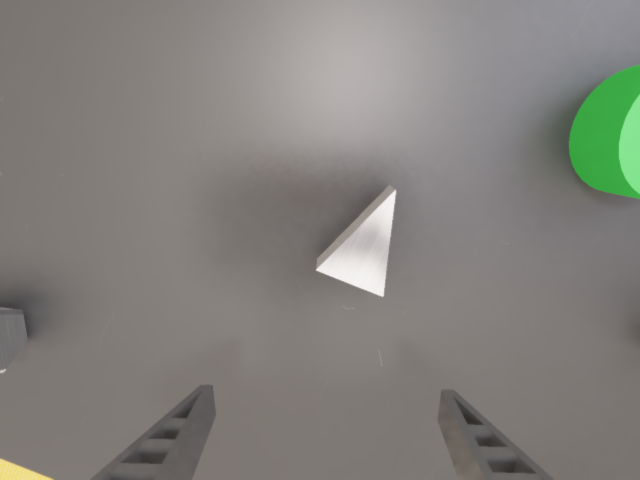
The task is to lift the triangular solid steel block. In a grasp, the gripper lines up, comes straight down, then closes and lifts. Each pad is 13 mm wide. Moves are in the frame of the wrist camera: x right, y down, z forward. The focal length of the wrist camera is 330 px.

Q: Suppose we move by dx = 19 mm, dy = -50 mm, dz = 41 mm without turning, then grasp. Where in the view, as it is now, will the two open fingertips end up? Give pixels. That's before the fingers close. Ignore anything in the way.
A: (284, 249) and (449, 250)

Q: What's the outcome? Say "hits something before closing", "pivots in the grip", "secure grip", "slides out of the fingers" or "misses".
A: secure grip

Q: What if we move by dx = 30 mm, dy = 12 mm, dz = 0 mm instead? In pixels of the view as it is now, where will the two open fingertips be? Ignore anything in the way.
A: (303, 435) and (529, 440)

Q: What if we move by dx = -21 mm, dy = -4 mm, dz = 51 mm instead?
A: (204, 341) and (357, 344)
